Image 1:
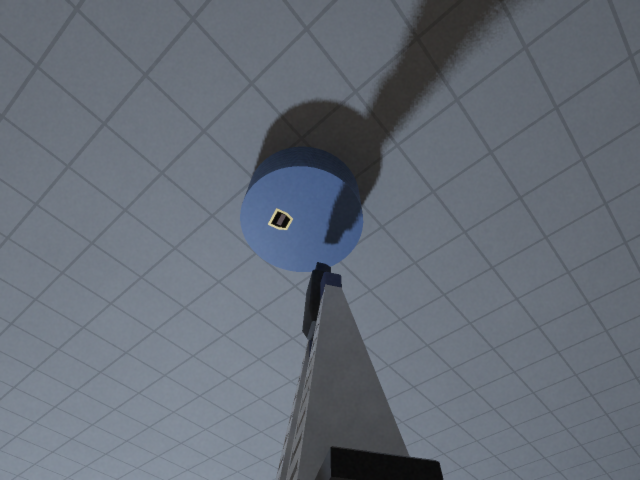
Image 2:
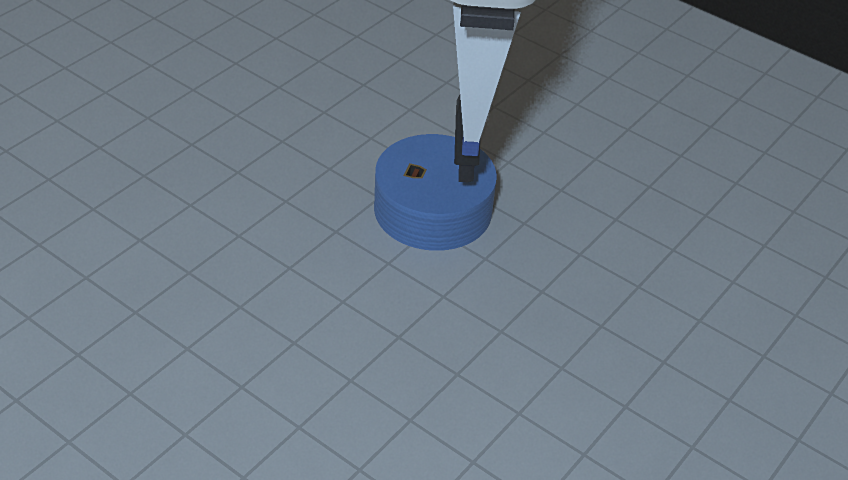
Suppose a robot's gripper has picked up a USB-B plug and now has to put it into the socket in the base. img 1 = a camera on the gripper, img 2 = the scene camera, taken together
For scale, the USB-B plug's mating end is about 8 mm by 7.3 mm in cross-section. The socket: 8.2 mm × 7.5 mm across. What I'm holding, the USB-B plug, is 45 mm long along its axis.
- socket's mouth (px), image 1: (281, 220)
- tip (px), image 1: (322, 269)
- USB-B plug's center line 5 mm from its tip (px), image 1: (322, 275)
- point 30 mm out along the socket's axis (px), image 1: (274, 256)
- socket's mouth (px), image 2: (415, 171)
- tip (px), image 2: (466, 177)
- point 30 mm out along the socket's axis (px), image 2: (418, 124)
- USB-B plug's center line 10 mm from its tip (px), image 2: (466, 160)
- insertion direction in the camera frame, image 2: [-0.06, 0.72, 0.69]
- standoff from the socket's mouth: 12.0 mm
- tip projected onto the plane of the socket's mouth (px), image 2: (464, 196)
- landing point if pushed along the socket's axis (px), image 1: (322, 255)
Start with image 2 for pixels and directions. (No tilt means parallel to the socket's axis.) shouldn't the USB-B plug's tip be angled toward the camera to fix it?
no
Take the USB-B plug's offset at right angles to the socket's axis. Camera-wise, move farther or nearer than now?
Farther
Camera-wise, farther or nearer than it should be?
Nearer
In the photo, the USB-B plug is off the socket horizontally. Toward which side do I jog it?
The left side
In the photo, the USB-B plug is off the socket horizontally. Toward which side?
The right side
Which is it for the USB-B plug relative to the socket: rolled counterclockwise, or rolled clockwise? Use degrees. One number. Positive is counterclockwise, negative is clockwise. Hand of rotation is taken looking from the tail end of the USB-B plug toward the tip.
14
